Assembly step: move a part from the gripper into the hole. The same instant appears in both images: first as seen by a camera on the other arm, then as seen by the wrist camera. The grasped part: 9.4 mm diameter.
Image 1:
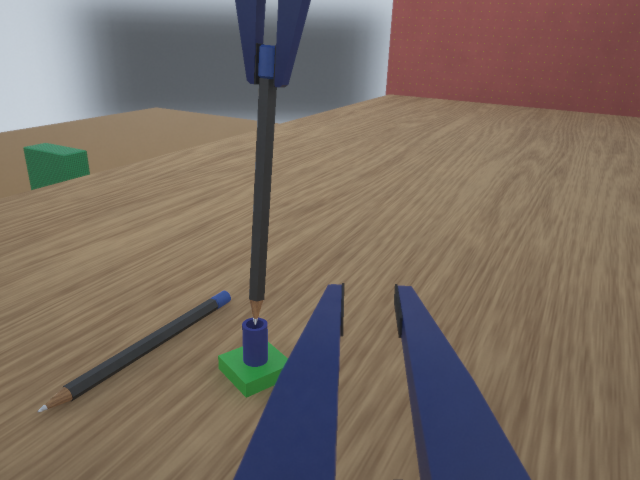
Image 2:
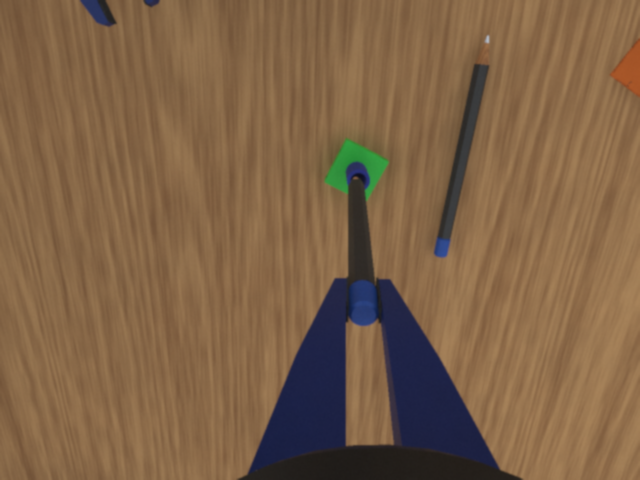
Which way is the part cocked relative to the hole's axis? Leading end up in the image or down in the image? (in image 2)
Up
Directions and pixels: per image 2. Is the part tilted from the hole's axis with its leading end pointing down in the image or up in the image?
Up
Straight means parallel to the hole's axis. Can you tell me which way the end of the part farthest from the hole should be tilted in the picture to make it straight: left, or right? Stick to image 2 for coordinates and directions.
Right
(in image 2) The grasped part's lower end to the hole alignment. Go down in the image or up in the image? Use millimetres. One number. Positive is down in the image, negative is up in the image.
2.7
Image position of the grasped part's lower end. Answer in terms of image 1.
(255, 324)
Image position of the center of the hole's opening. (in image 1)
(254, 324)
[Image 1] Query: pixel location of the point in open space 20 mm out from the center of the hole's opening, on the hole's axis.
(254, 292)
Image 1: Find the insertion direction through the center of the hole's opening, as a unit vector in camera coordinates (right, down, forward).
[-0.03, 0.92, 0.38]
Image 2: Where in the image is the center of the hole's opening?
(358, 180)
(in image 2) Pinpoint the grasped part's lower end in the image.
(355, 177)
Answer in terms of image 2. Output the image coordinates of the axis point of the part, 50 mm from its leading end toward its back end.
(357, 206)
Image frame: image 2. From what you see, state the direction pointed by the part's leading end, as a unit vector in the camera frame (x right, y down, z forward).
[0.06, -0.42, 0.90]
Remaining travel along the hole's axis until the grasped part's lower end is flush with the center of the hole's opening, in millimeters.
2.0 mm
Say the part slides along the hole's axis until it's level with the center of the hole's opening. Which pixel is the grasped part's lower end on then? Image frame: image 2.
(355, 176)
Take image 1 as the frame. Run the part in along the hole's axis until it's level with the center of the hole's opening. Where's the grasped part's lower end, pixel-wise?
(255, 327)
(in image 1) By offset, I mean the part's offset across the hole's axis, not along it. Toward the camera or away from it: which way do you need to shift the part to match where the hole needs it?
Away
